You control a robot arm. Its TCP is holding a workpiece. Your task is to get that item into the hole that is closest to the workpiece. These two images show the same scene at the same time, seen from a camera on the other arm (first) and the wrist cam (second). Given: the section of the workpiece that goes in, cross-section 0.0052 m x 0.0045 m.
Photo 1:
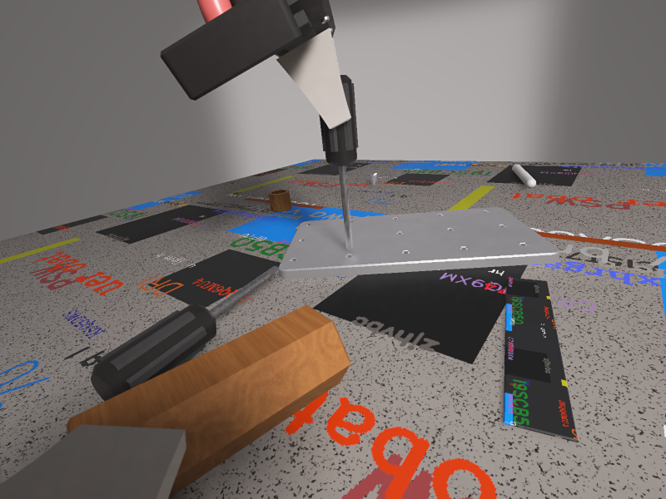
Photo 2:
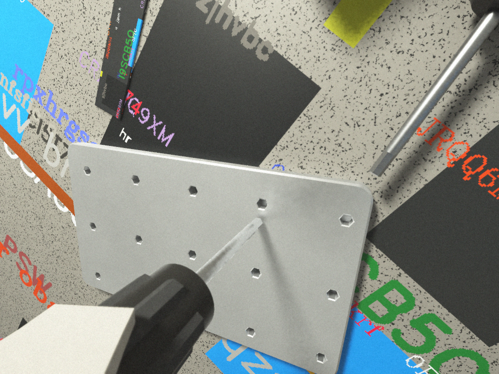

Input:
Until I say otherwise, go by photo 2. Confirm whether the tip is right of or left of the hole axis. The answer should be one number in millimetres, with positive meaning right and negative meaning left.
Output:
-1.0
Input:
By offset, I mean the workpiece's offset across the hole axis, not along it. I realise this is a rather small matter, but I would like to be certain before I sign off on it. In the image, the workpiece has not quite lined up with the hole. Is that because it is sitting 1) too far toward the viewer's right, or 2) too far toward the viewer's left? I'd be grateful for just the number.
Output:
2
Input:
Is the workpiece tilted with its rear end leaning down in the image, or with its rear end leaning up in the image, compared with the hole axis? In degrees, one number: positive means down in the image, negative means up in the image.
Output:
-1
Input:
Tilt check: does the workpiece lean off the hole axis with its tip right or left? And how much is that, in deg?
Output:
0°
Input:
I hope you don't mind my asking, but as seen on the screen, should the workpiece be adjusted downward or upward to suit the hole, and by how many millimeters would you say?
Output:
Upward, 8.9 mm
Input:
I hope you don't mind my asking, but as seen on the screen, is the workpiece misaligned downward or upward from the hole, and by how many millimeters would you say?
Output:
Downward, 8.9 mm
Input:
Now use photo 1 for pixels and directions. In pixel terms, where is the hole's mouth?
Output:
(349, 255)
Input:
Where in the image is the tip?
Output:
(349, 247)
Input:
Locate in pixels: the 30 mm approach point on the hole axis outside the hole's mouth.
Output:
(345, 216)
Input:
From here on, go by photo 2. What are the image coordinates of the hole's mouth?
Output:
(261, 204)
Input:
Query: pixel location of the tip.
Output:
(258, 221)
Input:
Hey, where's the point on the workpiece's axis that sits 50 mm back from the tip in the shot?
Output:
(208, 270)
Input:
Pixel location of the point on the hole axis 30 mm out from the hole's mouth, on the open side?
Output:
(238, 224)
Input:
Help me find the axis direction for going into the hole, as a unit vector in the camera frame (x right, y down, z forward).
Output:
[0.36, -0.23, 0.91]
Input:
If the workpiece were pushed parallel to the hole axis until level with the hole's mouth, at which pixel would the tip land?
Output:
(259, 220)
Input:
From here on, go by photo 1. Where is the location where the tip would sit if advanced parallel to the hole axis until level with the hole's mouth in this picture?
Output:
(349, 251)
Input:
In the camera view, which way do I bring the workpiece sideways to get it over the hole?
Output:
To the left
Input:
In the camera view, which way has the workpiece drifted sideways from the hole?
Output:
To the right
